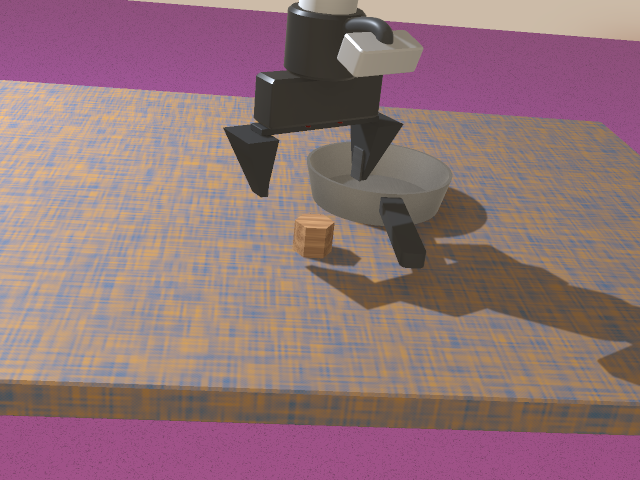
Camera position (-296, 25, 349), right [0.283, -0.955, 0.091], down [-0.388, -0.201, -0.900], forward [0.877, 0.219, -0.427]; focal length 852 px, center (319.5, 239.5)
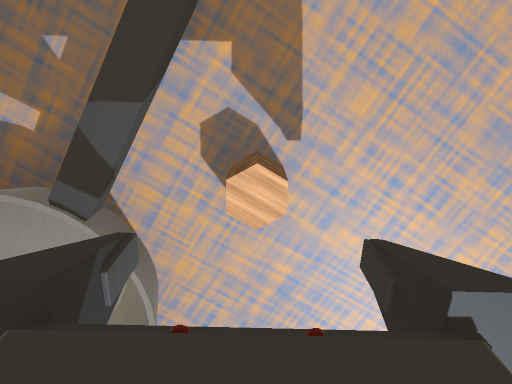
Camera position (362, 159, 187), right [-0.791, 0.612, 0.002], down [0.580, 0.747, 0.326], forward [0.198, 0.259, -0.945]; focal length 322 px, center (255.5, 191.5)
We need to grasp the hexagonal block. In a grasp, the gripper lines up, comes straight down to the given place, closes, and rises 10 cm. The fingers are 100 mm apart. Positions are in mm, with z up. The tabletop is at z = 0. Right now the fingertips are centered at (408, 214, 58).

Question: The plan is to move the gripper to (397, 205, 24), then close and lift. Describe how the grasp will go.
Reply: It's held firmly, and lifts cleanly.

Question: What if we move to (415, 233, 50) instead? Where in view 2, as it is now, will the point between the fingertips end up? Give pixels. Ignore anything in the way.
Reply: (262, 276)
